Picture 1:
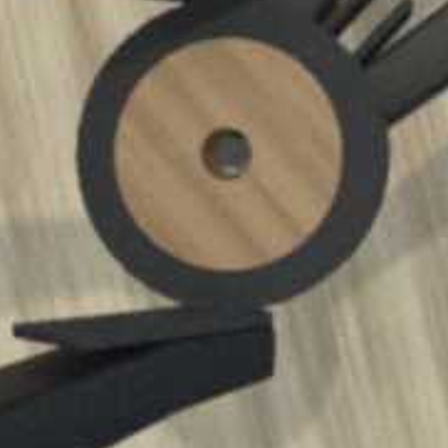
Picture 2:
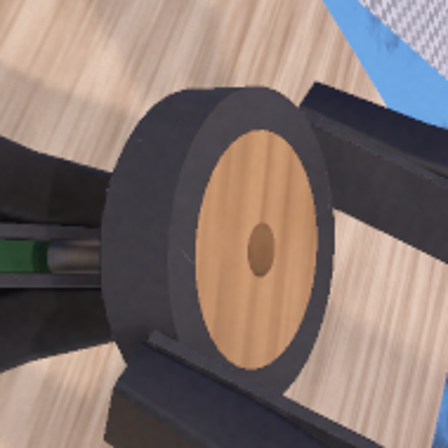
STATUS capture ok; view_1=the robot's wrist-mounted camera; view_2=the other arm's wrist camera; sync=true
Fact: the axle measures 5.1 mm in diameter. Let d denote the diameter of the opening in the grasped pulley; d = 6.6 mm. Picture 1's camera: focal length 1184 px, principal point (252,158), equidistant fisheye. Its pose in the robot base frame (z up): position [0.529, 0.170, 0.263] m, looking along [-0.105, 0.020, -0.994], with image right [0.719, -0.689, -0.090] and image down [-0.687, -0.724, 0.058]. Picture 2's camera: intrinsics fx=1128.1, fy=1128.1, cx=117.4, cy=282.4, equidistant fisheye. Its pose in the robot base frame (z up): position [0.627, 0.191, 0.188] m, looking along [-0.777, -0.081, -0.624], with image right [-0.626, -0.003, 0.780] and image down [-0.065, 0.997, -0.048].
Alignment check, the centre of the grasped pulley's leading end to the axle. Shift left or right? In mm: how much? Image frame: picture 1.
Left, 2 mm

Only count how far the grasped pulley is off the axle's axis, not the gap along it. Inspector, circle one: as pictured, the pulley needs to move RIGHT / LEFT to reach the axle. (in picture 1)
Left

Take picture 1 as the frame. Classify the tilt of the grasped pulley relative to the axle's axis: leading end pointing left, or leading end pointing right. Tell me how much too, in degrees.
Right, 3°

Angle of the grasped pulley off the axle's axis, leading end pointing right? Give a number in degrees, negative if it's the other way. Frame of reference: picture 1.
3
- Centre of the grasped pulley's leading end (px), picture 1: (241,154)
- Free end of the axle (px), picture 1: (226,155)
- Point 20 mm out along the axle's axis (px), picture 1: (199,154)
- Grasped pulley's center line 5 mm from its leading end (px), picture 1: (234,154)
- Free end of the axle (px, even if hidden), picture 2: (186,259)
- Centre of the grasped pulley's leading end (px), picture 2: (193,246)
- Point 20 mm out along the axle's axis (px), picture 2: (323,262)
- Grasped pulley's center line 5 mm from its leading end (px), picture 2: (227,248)
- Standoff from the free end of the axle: 2 mm
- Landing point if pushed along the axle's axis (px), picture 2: (178,246)
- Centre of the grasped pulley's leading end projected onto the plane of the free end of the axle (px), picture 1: (244,154)

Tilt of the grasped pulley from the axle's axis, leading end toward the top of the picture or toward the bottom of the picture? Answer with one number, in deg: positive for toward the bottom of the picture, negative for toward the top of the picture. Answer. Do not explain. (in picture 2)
-2
